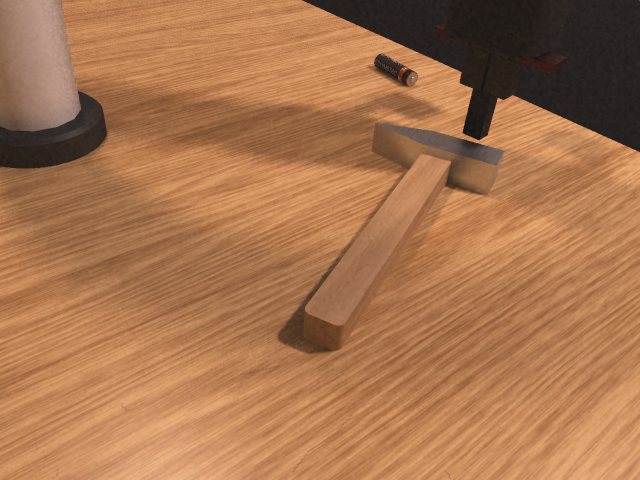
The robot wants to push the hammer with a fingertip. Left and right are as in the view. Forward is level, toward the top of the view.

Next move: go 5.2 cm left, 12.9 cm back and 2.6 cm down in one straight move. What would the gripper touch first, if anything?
The hammer
